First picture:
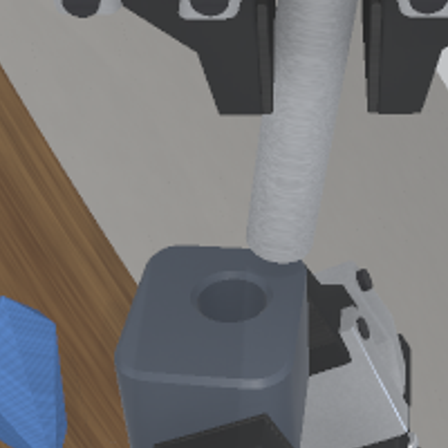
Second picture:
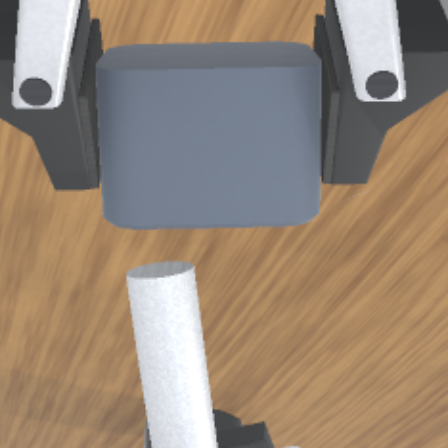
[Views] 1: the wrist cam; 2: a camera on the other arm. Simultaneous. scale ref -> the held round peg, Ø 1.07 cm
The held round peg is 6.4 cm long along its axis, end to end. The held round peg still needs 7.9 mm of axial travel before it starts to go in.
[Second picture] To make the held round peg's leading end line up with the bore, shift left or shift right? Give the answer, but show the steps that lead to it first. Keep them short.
Tip at (159, 269), bore at (192, 206)
Gap along the axis ≈ 7.9 mm
Pushed straight in, it lands at (157, 222)
Its miss has a component of 35.2 px left
Scale that way ≈ 6.35 px/mm
Offset = 35.2 / 6.35 = 5.5 mm
=> right
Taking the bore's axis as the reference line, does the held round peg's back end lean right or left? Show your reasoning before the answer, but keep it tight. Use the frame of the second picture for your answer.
Tip at (159, 269)
20 mm back along its center line: (176, 387)
If it were straight, that would be at (164, 380)
The difference has a component of 11.0 px right
At about 6.13 px/mm, that's 11.0 / 6.13 = 1.8 mm
Its back end leans asin(1.8 / 20) = 5° that way, so its tip points left
=> right
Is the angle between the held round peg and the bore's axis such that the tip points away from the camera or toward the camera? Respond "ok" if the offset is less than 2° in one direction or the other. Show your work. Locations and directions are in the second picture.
Tip at (159, 269)
20 mm back along its center line: (176, 387)
If it were straight, that would be at (164, 380)
The difference has a component of 9.8 px toward the camera
At about 3.03 px/mm, that's 9.8 / 3.03 = 3.2 mm
Its back end leans asin(3.2 / 20) = 9° that way, so its tip points away from the camera
=> away
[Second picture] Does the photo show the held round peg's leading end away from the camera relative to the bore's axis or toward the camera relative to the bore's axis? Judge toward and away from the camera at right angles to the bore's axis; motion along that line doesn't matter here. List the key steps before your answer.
The second picture: tip at (159, 269), bore at (192, 206)
The first picture: tip at (279, 239), bore at (231, 295)
Let g be the gap along the axis, d the offset away from the second picture's camera, and s the offset to the right in the second picture
s ≈ -5.5 mm
In the second picture it looks 9.8 mm out along the axis: 0.95 g - 0.32 d - 0.01 s = 9.8
In the first picture it looks 8.2 mm across the axis (right is positive): -0.97 d - 0.24 s = 8.2
Solving: g = 7.9 mm, d = -7.1 mm
=> toward
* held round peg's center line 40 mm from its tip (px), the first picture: (313, 24)
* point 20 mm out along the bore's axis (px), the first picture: (223, 192)
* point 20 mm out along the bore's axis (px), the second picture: (195, 318)
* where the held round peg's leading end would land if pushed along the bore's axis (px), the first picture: (280, 278)
